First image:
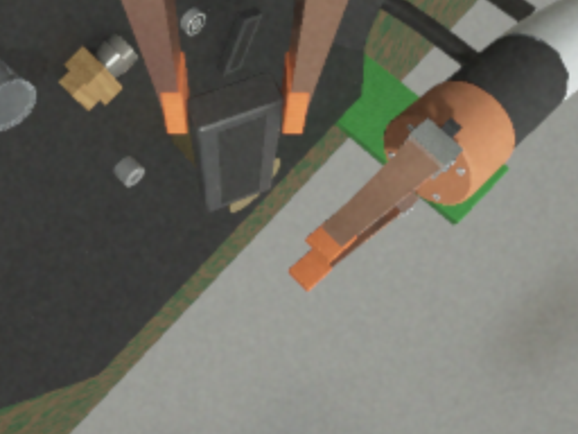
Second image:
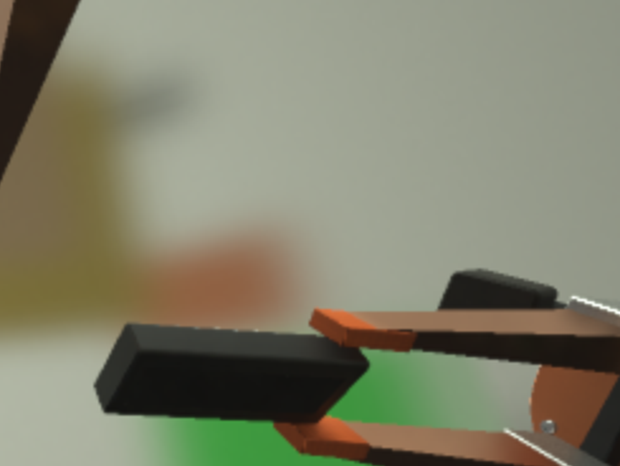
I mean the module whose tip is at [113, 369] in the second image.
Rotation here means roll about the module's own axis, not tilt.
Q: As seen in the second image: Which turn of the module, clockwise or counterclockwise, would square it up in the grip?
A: counterclockwise
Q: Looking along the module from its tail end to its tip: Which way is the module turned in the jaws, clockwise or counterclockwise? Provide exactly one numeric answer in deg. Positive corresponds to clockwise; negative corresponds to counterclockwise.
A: -22
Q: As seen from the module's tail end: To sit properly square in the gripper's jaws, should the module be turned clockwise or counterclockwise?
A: clockwise
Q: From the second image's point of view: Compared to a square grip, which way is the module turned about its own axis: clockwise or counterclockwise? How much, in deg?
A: clockwise, 22 degrees
